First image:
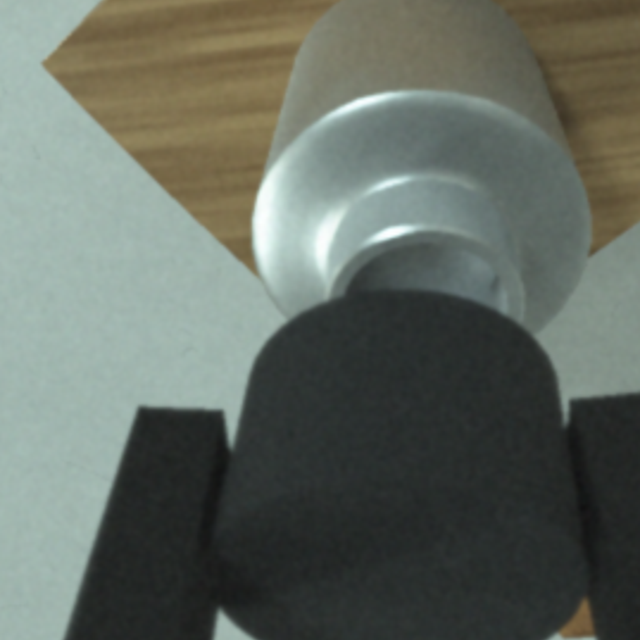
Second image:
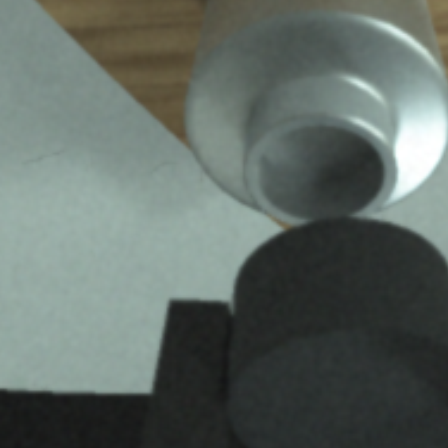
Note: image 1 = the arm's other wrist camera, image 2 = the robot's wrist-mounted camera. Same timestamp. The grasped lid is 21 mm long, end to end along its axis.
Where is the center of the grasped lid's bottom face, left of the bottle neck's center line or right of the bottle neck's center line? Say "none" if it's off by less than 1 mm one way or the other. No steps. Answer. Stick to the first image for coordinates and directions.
left
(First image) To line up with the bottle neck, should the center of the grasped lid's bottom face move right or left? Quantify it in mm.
right, 2.4 mm
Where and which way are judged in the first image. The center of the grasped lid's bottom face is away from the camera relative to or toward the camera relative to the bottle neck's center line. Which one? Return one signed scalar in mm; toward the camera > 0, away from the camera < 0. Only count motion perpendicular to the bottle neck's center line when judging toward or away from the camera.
+5.0
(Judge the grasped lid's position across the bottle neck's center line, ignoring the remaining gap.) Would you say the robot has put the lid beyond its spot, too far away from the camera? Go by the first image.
No
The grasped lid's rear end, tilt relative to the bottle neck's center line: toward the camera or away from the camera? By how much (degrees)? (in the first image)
away, 2°
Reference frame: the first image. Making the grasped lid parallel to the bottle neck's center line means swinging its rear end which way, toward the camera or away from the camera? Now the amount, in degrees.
toward, 2°
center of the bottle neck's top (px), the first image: (424, 311)
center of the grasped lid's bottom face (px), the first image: (403, 405)
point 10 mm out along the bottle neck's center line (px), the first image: (427, 368)
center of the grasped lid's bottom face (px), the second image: (343, 295)
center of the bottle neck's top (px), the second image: (320, 175)
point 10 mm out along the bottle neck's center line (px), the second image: (322, 217)
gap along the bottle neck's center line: 21.1 mm
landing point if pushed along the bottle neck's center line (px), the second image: (338, 200)
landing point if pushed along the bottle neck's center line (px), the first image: (402, 275)
